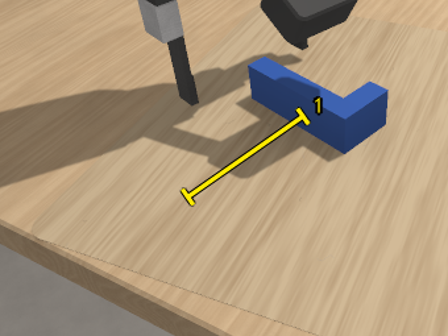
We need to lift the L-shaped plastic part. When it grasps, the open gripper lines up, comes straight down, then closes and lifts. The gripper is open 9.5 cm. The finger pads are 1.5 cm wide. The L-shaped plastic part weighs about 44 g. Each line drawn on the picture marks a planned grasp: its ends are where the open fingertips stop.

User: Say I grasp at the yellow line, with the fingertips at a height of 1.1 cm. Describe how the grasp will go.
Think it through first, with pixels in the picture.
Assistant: Open fingertips: (187, 196) and (302, 116)
Way in: a finger hits the L-shaped plastic part at (294, 90).
Answer: A finger hits the L-shaped plastic part on the way in.
